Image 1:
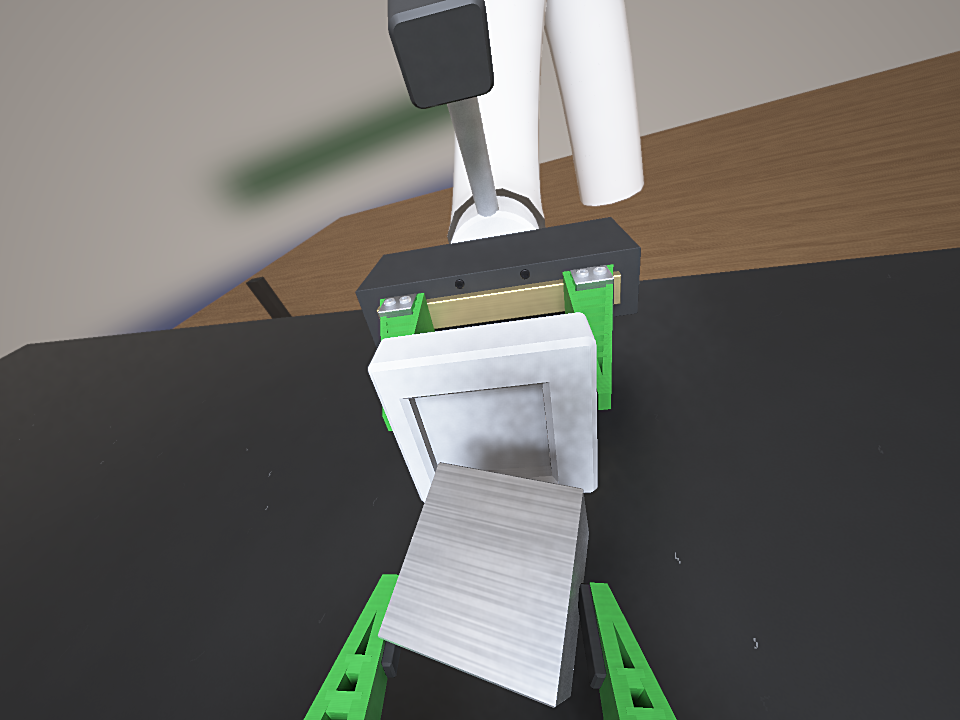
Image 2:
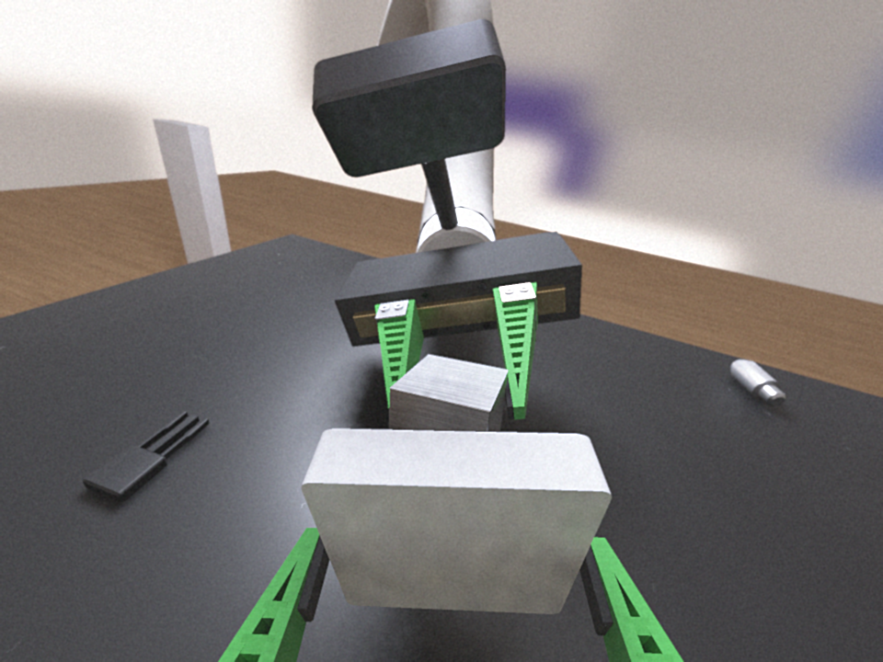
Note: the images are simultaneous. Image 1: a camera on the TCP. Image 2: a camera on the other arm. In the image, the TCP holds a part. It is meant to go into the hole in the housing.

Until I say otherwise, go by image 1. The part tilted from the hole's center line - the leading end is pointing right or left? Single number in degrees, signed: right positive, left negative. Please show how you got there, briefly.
Leading end at [519, 499]
30 mm back along its center line: [491, 626]
If it were straight, that would be at [525, 621]
The difference has a component of 33.2 px left
At about 4.52 px/mm, that's 33.2 / 4.52 = 7.3 mm
Its rear end leans asin(7.3 / 30) = 14° that way, so its leading end points right
=> 14
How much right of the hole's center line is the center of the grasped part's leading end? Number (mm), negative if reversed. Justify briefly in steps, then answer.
Leading end at [519, 499], hole at [484, 444]
Gap along the axis ≈ 21.8 mm
Pushed straight in, it lands at [516, 441]
Its miss has a component of 31.4 px right
Scale that way ≈ 3.08 px/mm
Offset = 31.4 / 3.08 = 10.2 mm
=> 10.2
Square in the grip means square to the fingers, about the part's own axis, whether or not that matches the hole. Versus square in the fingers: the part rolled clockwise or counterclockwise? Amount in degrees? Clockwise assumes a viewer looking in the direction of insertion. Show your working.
Across its leading end, its midline runs from [459, 486] to [586, 513]
Square in the fingers, that would run from [456, 481] to [585, 517]
So it's rolled about 13° counterclockwise
=> counterclockwise, 13 deg
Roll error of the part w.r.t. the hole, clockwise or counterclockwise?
counterclockwise
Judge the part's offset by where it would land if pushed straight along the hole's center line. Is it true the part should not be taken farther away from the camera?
No
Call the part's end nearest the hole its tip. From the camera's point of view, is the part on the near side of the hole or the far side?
The near side.
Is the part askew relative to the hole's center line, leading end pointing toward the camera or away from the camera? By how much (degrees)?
toward, 21 deg
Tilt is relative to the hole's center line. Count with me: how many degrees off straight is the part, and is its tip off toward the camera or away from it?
21 degrees, toward the camera.
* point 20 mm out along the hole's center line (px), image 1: [482, 496]
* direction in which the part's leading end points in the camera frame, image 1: [0.28, -0.79, 0.55]
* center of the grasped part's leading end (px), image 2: [434, 445]
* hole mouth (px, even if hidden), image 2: [464, 506]
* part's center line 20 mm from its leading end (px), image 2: [451, 418]
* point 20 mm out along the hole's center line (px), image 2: [463, 450]
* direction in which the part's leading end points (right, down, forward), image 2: [-0.33, 0.25, -0.91]
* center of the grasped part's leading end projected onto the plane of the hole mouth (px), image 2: [430, 504]
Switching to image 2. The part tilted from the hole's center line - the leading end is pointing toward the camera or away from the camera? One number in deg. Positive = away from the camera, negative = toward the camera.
-18
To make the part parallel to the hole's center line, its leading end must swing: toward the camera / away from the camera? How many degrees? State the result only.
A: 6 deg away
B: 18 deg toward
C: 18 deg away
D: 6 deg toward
C
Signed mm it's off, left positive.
10.3 mm
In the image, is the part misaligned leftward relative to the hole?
Yes
